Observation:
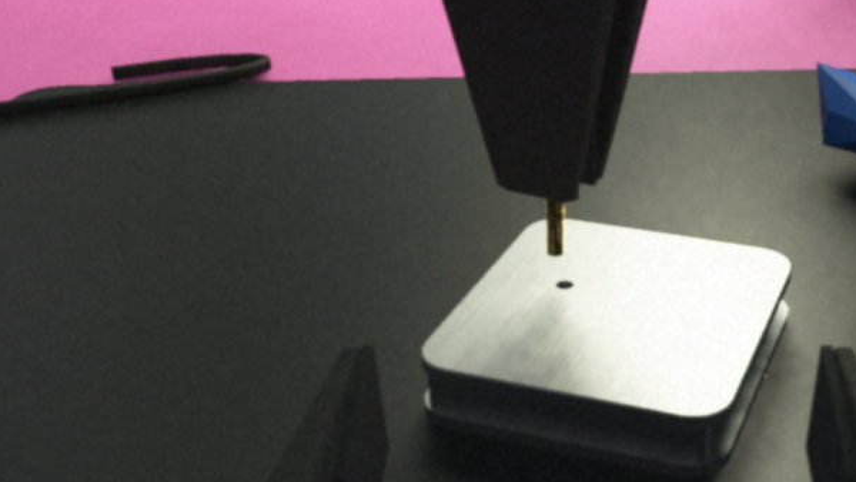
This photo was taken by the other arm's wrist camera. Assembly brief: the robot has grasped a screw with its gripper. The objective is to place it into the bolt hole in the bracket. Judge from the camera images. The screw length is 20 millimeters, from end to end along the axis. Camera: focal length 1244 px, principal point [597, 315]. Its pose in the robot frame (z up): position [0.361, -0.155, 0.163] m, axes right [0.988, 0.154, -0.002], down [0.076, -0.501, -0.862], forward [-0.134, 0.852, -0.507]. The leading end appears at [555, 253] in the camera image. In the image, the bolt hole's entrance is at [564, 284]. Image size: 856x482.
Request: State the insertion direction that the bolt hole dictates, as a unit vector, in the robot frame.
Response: [0.00, 0.00, -1.00]

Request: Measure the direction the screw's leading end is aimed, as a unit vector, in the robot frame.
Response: [-0.01, -0.03, -1.00]

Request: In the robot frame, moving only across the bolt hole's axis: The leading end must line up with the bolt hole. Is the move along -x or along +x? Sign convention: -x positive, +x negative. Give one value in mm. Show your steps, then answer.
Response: Move right ≈ 2.0 mm, along [0.98, 0.19, 0.00]
Move to the far side ≈ -1.1 mm, along [-0.19, 0.98, 0.00]
x: 2.0 × 0.98 + -1.1 × -0.19 = 2.2 mm
=> -2.2

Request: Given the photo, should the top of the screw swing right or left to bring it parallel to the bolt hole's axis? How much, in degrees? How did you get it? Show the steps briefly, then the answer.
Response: Leading end at [555, 253]
10 mm back along its center line: [555, 212]
If it were straight, that would be at [554, 212]
The difference has a component of 0.8 px right
At about 4.61 px/mm, that's 0.8 / 4.61 = 0.2 mm
Its top leans asin(0.2 / 10) = 1° that way, so its leading end points left
=> 1° left

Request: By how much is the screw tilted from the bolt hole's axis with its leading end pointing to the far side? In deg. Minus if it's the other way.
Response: -1

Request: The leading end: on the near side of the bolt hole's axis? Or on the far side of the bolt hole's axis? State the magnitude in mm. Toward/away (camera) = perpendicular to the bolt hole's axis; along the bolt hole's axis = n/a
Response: 1.1 mm to the far side

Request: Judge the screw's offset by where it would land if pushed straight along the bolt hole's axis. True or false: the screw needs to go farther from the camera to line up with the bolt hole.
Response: False

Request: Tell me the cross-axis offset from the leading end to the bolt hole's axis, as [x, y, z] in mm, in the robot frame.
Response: [2.2, -0.7, 0.0]

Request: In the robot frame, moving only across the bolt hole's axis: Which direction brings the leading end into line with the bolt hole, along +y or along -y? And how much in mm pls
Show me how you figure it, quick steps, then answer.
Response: Move right ≈ 2.0 mm, along [0.98, 0.19, 0.00]
Move to the far side ≈ -1.1 mm, along [-0.19, 0.98, 0.00]
y: 2.0 × 0.19 + -1.1 × 0.98 = -0.7 mm
=> 0.7 mm -y

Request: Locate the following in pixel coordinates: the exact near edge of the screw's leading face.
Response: [555, 257]

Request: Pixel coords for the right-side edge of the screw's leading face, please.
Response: [564, 253]

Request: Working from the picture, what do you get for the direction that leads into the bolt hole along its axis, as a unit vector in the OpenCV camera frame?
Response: [0.00, 0.86, 0.51]

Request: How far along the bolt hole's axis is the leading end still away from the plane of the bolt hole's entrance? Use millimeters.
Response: 7.4 mm

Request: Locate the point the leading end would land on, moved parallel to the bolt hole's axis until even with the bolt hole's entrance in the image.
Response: [555, 282]
